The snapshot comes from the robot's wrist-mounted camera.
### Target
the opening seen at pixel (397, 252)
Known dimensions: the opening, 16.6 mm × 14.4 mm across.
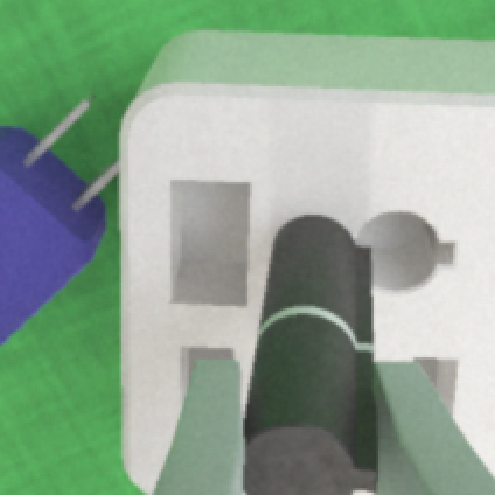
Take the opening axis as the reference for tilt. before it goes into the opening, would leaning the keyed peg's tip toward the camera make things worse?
yes
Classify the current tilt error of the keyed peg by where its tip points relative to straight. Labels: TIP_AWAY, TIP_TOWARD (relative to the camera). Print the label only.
TIP_TOWARD
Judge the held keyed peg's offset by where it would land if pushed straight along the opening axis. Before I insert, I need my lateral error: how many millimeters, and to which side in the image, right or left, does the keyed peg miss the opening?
13 mm, left
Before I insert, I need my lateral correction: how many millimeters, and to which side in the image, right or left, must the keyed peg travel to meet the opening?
13 mm, right
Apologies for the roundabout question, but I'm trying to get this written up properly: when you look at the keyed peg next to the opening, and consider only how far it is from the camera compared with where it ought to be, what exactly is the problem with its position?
It's too close to the camera
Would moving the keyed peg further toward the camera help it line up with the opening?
No
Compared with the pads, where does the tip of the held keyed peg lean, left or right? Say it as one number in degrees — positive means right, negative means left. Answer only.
+8
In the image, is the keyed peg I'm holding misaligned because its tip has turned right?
Yes
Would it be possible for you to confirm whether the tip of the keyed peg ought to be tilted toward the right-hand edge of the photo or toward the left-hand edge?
It ought to be tilted toward the left-hand edge.
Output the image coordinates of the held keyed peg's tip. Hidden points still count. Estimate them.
(314, 251)
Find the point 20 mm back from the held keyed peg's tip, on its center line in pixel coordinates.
(308, 323)
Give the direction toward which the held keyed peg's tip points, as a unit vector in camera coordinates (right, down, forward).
[0.11, -0.32, 0.94]
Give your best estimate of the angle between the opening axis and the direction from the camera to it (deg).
27 deg
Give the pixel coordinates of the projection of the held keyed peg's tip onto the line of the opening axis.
(398, 257)
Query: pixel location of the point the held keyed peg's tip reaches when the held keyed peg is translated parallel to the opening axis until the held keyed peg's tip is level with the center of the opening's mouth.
(313, 246)
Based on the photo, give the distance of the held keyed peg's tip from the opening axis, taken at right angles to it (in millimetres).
14 mm
